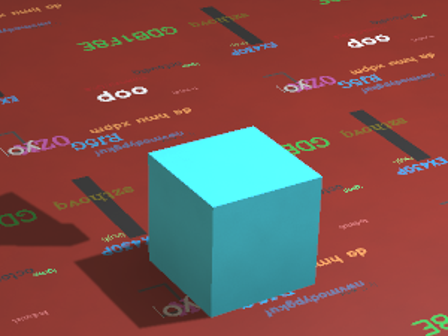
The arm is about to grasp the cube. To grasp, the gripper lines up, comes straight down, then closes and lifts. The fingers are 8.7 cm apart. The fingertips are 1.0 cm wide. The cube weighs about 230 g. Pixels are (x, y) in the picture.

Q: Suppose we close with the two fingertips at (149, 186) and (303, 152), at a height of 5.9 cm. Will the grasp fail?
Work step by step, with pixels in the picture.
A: Way in: clear.
The fingers overlap it by 0.4 cm from their tips.
Width at the pads: 6.3 cm
Once gripped, the pads press on it about 5° from head-on.
Weight: about 230 g
Center of mass: (232, 219), 0.5 cm horizontally from the middle of where it's gripped
The pads can hold that.
Answer: No.
